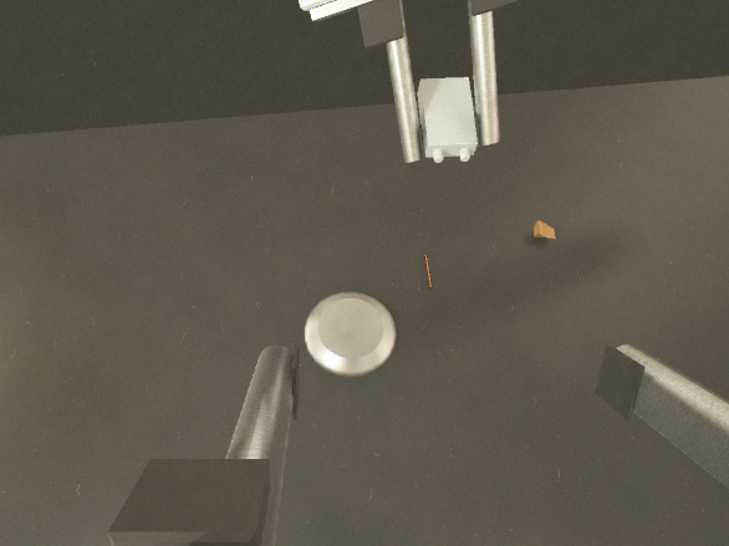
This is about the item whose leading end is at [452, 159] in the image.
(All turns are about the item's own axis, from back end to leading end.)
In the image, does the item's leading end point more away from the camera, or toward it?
Toward

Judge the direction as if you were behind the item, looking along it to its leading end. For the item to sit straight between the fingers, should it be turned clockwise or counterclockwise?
Clockwise

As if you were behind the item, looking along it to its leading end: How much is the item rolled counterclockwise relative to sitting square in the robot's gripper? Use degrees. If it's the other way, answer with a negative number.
+17.9

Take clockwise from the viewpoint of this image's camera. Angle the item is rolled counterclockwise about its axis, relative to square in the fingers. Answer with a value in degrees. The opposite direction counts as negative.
-17.9
